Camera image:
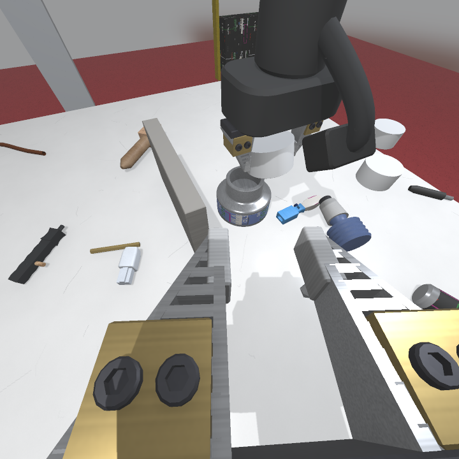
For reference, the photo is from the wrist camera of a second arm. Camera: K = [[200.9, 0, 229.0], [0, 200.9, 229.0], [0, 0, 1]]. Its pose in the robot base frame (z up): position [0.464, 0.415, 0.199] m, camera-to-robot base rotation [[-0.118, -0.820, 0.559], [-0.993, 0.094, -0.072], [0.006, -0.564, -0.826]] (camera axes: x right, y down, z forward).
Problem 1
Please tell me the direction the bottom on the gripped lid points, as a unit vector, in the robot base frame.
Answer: [-0.19, -0.18, -0.97]

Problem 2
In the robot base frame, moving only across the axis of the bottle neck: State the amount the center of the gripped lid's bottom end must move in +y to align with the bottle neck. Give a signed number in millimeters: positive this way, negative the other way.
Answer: 23.9

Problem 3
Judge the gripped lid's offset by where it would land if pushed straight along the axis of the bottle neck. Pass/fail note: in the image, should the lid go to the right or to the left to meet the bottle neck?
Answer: To the left

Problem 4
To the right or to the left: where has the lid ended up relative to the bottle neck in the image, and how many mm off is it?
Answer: To the right, 23.7 mm

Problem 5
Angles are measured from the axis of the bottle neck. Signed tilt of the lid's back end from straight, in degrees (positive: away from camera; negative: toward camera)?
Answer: +7°

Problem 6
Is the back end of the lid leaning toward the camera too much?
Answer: No

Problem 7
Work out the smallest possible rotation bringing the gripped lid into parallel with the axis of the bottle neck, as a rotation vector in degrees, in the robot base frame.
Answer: [10, -11, 0]

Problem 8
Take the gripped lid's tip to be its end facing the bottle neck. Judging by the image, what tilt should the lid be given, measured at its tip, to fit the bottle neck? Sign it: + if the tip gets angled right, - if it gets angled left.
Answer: -13°

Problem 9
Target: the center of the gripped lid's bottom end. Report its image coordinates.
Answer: [269, 165]

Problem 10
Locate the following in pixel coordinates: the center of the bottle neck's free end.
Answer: [245, 177]

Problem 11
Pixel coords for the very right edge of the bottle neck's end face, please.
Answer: [263, 179]

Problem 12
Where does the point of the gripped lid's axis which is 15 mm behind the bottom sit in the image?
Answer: [268, 151]

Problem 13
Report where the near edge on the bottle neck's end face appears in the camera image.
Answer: [242, 190]

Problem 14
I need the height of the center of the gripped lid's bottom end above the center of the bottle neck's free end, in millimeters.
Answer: 16.0 mm

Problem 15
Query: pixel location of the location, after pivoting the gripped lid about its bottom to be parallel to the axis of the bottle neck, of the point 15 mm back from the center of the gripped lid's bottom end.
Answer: [272, 153]

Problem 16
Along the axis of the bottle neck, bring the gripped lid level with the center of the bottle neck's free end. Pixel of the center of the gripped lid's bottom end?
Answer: [266, 177]
